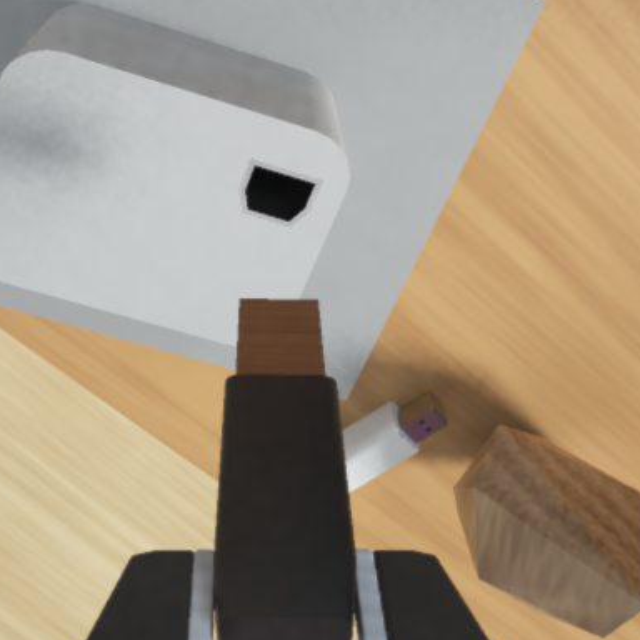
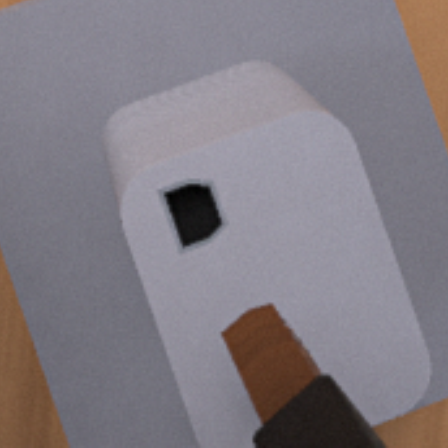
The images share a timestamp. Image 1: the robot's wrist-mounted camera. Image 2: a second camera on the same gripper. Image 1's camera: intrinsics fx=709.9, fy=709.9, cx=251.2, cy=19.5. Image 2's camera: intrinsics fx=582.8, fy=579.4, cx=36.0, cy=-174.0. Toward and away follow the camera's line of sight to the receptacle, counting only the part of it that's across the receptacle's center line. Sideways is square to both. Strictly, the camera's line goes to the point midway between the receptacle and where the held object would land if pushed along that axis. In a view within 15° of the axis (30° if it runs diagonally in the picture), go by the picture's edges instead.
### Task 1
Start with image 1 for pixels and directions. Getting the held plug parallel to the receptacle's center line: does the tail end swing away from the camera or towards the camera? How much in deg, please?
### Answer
Towards, 2.0°

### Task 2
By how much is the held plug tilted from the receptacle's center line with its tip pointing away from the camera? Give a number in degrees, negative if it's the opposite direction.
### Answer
-2.0

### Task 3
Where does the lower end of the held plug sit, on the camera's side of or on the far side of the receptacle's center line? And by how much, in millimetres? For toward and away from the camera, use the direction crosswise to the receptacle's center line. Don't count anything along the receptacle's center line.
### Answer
Far side, 1.5 mm

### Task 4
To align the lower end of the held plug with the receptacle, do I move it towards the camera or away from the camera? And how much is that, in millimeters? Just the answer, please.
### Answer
Towards, 1.5 mm

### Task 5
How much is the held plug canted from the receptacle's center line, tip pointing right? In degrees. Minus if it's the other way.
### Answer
0.7

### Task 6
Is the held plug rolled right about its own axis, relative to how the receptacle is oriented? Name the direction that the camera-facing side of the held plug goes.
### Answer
No

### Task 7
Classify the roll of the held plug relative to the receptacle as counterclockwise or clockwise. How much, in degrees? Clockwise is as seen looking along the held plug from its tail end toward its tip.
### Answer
Counterclockwise, 18.8°
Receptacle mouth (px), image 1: (276, 195)
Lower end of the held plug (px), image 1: (278, 321)
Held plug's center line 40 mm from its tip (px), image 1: (284, 592)
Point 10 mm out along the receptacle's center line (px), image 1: (278, 223)
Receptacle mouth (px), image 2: (194, 212)
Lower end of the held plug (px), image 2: (265, 341)
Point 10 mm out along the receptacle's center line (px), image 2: (208, 242)
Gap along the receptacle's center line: 34.8 mm
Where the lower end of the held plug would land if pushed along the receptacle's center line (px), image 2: (201, 210)
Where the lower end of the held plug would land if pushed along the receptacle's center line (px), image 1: (274, 201)
